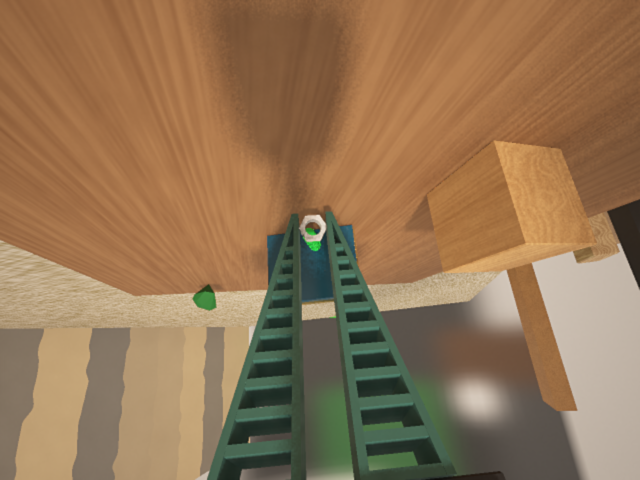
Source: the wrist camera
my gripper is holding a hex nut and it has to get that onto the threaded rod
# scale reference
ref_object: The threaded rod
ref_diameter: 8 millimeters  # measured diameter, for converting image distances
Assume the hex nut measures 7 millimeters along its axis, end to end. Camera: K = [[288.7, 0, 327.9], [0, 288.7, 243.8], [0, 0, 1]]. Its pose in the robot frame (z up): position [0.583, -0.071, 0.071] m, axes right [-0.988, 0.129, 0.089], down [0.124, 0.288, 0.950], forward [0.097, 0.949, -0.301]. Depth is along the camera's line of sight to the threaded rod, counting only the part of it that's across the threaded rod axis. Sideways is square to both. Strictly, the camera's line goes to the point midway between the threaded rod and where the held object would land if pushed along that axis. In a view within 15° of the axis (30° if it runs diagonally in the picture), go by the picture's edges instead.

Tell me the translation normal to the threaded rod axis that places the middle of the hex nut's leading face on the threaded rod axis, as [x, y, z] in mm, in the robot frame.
[4.7, 0.0, -2.6]
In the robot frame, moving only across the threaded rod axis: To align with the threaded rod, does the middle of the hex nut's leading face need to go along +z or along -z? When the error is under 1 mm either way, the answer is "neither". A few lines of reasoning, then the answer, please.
Move right ≈ -3.3 mm, along [-0.91, 0.00, -0.40]
Move to the far side ≈ 4.3 mm, along [0.40, 0.00, -0.91]
z: -3.3 × -0.4 + 4.3 × -0.91 = -2.6 mm
So: -z
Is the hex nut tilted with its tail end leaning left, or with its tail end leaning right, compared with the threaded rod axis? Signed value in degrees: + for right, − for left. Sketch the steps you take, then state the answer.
Leading end at (312, 229)
10 mm back along its center line: (313, 226)
If it were straight, that would be at (309, 223)
The difference has a component of 2.4 px right
At about 1.94 px/mm, that's 2.4 / 1.94 = 1.2 mm
Its tail end leans asin(1.2 / 10) = 7° that way, so its leading end points left
So: 7
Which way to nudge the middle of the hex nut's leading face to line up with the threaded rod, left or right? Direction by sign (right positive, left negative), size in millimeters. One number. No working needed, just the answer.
-3.3
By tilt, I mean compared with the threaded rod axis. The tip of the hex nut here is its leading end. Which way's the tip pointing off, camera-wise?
Away from the camera.
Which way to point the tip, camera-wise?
Toward the camera.
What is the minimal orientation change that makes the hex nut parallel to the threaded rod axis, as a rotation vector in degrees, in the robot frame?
[10, 0, 12]
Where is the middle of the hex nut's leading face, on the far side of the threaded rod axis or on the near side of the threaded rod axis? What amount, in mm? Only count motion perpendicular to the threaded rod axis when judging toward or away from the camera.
4.3 mm to the near side
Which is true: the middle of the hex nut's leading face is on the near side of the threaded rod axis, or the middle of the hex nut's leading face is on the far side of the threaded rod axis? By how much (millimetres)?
4.3 mm to the near side
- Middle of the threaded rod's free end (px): (308, 233)
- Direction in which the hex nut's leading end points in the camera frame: [-0.10, 0.14, 0.99]
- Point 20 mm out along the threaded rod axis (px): (301, 221)
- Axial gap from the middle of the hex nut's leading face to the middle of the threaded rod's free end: 12.8 mm
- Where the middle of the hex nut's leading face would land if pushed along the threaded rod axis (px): (316, 237)
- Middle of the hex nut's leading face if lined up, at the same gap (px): (303, 226)
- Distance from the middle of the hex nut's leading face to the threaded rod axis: 5.4 mm
